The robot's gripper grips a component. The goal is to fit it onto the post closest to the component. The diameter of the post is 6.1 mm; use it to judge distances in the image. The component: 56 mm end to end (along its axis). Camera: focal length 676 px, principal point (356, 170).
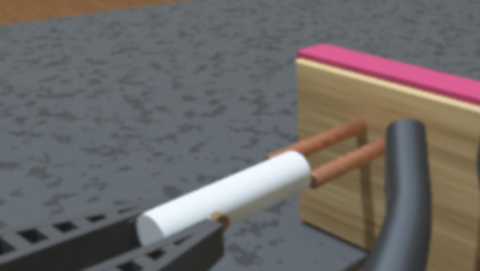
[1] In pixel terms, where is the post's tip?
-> (310, 181)
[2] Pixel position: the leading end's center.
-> (296, 171)
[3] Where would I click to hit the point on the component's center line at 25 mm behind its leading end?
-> (239, 197)
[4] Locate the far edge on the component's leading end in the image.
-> (285, 176)
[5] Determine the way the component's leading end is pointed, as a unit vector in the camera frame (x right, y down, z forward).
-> [0.64, -0.32, 0.70]
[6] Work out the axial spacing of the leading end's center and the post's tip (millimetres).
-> 1 mm
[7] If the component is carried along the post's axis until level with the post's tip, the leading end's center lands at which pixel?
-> (298, 170)
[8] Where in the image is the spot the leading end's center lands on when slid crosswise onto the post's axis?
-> (309, 181)
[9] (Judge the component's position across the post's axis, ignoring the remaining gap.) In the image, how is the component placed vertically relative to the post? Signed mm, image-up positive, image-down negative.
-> +5 mm
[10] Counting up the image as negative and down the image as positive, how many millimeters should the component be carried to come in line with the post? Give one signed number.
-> +5 mm
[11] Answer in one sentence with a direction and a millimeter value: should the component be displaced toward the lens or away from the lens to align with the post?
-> It should be displaced 3 mm toward the lens.
